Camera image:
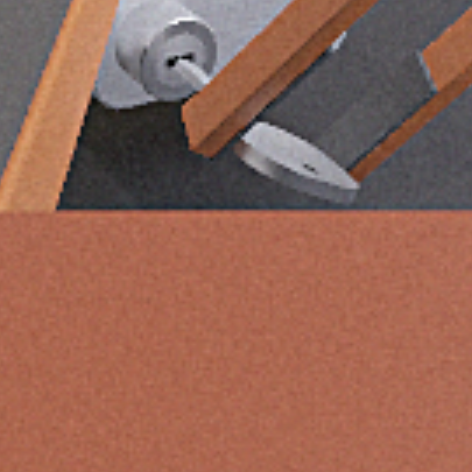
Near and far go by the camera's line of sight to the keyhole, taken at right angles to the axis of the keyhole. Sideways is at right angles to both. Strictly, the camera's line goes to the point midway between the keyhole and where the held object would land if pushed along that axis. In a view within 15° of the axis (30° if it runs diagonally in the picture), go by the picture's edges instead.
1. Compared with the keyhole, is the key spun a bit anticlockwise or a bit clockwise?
clockwise
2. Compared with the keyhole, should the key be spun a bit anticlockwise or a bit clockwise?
anticlockwise
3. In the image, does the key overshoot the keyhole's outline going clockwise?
Yes.
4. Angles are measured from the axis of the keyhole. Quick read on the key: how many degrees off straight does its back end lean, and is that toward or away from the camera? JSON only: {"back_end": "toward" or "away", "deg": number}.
{"back_end": "toward", "deg": 3}
